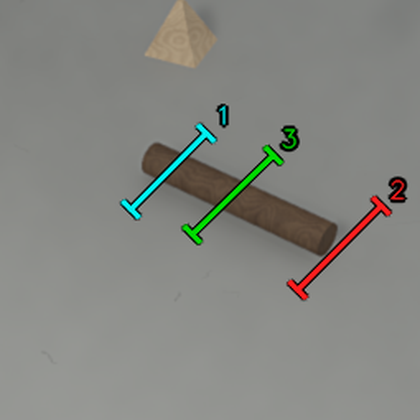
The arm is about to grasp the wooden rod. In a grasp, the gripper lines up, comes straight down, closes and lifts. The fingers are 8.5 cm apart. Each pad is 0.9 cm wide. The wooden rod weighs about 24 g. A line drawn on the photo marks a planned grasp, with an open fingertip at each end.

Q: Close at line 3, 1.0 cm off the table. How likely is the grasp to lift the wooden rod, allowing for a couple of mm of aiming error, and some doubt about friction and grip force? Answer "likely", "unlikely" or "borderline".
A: likely
